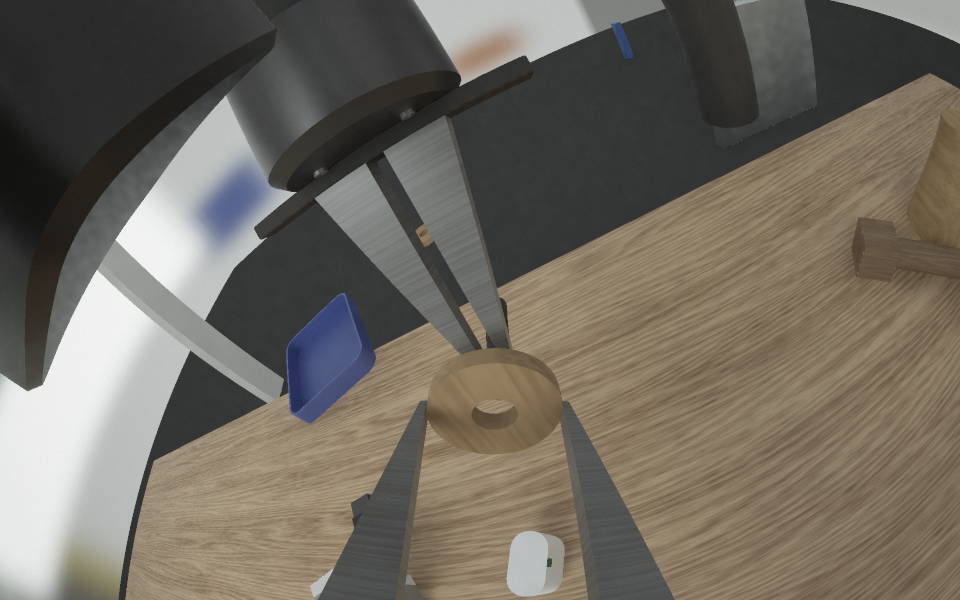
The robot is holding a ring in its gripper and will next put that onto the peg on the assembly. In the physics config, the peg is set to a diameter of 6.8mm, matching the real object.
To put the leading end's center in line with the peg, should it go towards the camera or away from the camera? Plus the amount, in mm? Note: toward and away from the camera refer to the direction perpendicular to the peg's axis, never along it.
0.7 mm towards
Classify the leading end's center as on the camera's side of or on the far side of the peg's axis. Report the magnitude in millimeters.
0.7 mm to the far side
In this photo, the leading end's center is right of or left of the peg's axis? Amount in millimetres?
2.2 mm left
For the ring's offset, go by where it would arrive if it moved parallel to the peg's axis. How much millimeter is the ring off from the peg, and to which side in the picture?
2.2 mm to the left
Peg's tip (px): [500, 397]
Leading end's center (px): [494, 399]
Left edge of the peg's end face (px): [495, 397]
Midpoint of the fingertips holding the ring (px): [494, 407]
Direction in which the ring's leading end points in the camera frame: [0.02, -0.51, 0.86]
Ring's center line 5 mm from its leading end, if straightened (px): [494, 409]
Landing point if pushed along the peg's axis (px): [494, 398]
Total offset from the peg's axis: 2.3 mm
